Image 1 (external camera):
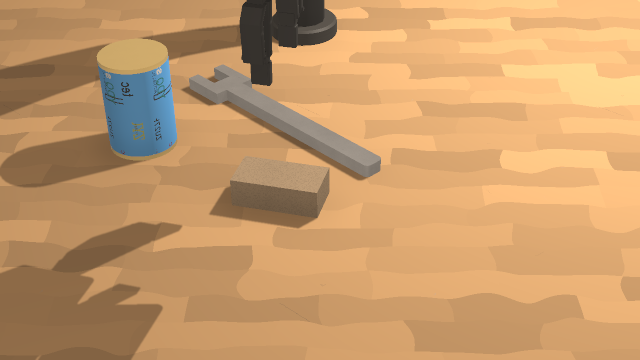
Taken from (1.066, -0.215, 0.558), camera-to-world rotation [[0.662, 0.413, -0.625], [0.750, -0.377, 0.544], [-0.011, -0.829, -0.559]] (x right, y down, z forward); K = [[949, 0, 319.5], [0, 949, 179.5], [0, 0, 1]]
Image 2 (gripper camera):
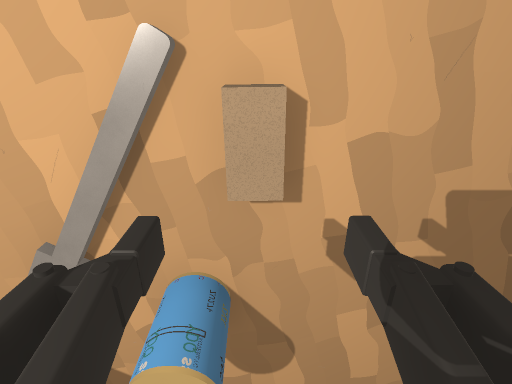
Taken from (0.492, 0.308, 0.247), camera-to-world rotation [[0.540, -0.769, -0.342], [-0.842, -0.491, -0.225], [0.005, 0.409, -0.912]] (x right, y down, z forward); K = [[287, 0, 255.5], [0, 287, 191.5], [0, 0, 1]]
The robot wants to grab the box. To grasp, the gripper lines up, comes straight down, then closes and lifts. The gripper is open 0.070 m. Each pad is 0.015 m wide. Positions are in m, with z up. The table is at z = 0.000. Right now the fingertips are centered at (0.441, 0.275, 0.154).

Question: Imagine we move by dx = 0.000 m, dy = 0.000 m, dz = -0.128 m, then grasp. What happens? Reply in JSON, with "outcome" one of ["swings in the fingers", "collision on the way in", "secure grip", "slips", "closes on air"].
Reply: {"outcome": "secure grip"}
